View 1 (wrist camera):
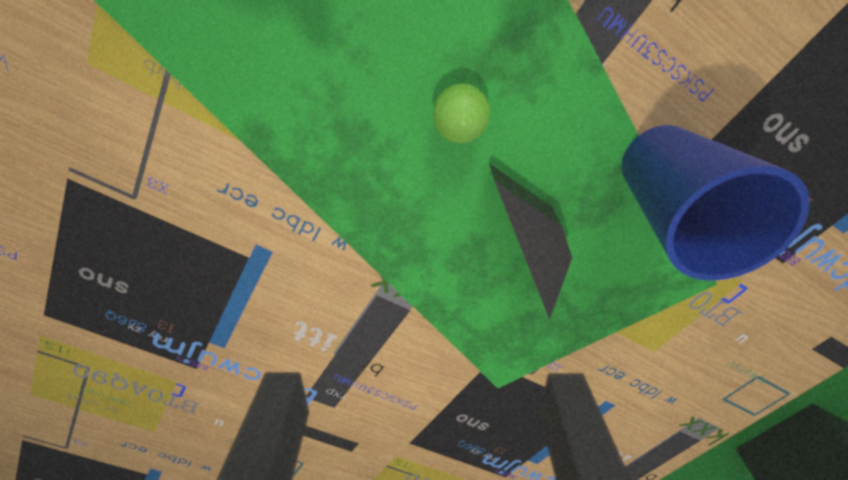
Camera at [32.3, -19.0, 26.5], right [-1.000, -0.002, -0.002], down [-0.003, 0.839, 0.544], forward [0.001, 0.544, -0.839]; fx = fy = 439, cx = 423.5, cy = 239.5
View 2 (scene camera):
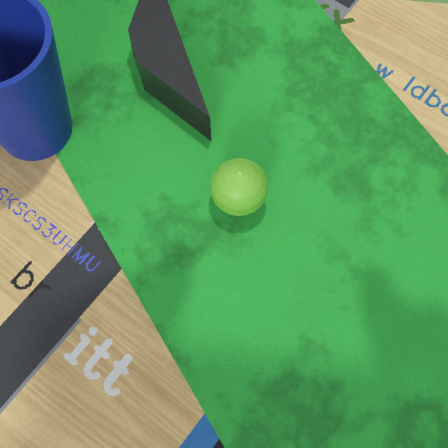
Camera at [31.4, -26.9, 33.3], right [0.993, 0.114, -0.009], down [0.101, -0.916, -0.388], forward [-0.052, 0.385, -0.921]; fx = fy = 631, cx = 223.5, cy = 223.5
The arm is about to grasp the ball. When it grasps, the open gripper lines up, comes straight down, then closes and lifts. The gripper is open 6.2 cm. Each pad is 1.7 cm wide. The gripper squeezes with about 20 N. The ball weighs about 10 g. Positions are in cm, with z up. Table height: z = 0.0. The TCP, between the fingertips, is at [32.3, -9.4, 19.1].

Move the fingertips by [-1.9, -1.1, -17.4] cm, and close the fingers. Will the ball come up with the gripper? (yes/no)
yes

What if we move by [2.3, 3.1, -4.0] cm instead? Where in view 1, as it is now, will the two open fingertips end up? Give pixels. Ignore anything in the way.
[281, 356] and [446, 357]

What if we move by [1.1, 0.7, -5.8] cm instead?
[313, 277] and [476, 277]

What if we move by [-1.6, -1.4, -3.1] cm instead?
[374, 276] and [579, 277]

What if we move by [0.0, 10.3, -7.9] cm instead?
[366, 394] and [481, 394]
